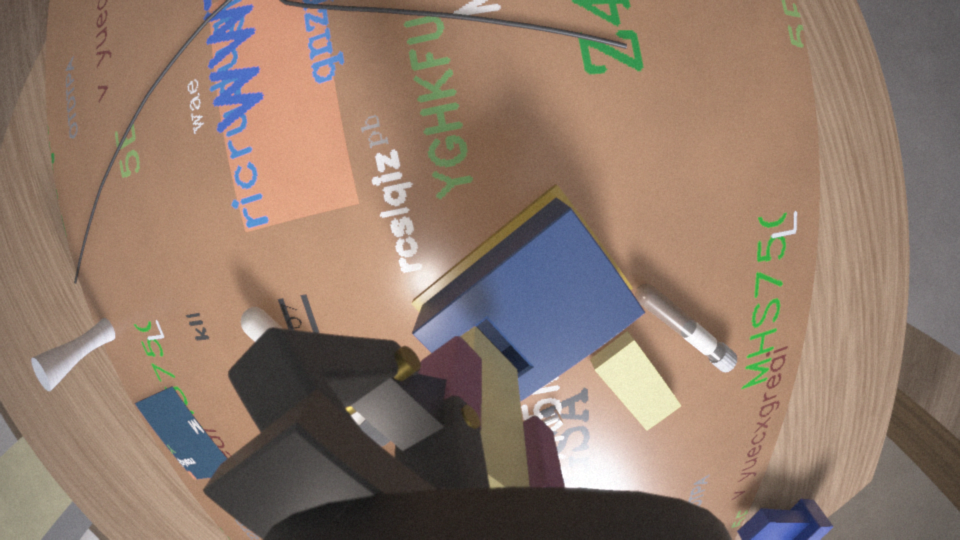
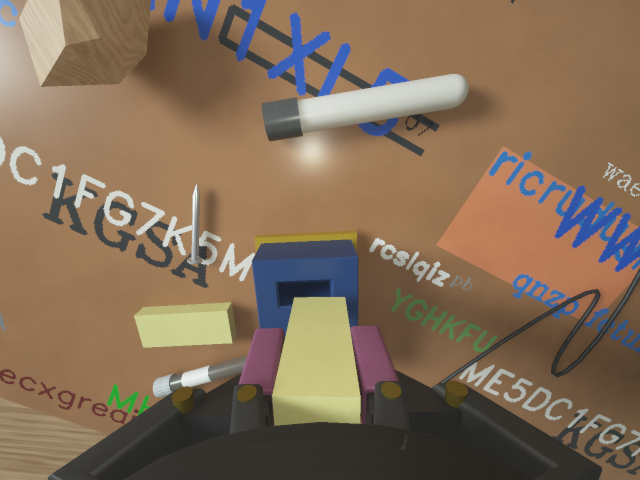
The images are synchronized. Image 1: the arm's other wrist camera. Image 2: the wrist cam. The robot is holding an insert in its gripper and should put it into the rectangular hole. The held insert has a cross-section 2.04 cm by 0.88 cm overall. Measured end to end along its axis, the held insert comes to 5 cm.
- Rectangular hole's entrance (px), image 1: (495, 354)
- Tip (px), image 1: (485, 356)
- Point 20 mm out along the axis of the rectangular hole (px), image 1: (497, 389)
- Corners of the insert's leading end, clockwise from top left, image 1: (452, 341), (475, 325), (516, 369), (494, 383)
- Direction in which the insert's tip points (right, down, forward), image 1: [0.01, -0.36, 0.93]
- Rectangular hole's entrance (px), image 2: (305, 294)
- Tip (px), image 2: (319, 307)
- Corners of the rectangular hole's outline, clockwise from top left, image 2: (277, 283), (331, 281), (332, 305), (279, 307)
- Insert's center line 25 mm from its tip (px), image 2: (318, 345)
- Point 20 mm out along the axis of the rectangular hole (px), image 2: (304, 320)
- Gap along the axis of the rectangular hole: 9.8 mm
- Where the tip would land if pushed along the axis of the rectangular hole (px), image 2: (319, 295)
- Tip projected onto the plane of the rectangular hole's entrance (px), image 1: (485, 340)
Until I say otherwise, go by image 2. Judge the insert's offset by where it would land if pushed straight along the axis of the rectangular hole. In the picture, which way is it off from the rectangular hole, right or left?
right
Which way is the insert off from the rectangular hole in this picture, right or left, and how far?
Right, 6.1 mm
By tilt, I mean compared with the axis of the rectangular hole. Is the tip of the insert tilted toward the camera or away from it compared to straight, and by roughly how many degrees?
Away from the camera, 2°
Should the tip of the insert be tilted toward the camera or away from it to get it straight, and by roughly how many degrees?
Toward the camera, 2°
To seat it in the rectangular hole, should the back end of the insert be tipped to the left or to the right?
right
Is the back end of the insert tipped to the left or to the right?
left
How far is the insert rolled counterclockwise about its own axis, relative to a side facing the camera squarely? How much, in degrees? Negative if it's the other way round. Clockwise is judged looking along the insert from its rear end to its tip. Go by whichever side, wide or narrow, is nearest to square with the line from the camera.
3
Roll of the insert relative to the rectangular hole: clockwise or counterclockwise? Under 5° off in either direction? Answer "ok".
ok
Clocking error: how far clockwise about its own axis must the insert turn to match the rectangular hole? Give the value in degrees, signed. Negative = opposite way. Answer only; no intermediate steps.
-1
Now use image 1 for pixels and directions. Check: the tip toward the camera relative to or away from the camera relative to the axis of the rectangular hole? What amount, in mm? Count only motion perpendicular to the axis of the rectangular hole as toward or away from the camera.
5.2 mm toward
